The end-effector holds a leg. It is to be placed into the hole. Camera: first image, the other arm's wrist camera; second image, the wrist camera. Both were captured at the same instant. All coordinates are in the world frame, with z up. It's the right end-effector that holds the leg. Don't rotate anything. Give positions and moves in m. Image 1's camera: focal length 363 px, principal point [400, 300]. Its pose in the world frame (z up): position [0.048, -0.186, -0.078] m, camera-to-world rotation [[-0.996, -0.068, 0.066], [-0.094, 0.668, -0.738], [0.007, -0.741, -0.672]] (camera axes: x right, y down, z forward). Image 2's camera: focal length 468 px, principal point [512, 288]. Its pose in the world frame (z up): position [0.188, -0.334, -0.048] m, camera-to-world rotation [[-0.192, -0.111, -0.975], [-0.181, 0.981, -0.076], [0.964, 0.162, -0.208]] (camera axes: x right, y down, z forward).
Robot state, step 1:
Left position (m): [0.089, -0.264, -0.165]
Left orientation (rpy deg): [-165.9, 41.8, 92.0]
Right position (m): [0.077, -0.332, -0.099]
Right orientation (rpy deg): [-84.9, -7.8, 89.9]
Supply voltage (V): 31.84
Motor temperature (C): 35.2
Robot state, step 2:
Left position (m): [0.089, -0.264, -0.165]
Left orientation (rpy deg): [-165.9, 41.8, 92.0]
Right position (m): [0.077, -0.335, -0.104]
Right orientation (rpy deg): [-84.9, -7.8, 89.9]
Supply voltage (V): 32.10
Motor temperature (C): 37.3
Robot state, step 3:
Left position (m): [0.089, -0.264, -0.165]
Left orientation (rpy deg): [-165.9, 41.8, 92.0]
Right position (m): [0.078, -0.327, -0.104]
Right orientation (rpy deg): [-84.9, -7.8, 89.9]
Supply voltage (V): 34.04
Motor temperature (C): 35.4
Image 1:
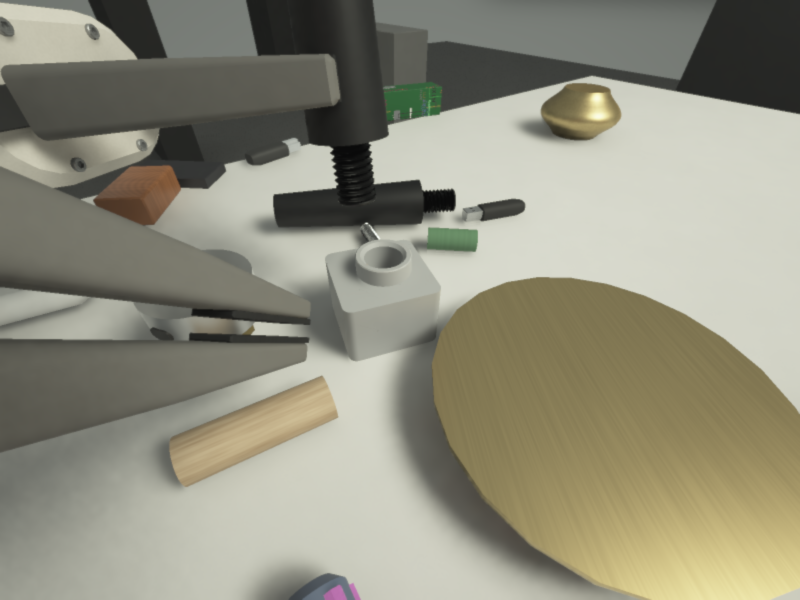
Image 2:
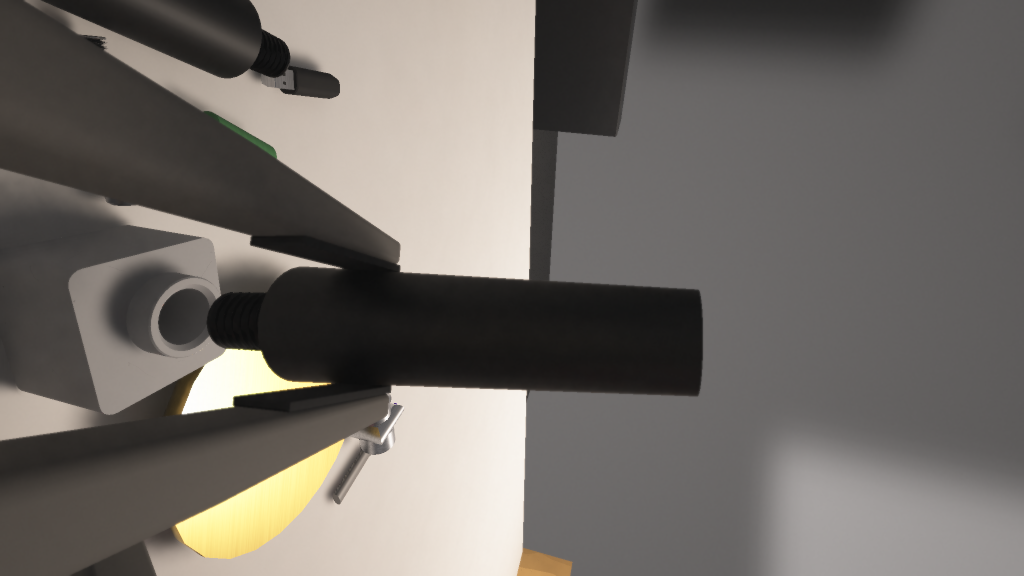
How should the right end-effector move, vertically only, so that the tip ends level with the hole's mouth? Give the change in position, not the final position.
[0.000, 0.000, -0.024]
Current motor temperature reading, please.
35.4 C
